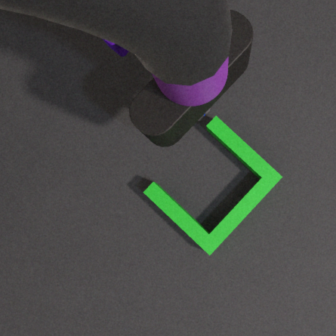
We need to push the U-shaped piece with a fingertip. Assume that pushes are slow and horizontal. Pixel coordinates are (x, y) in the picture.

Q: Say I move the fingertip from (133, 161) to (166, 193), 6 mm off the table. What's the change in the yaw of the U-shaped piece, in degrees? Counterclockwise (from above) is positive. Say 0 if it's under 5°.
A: 9
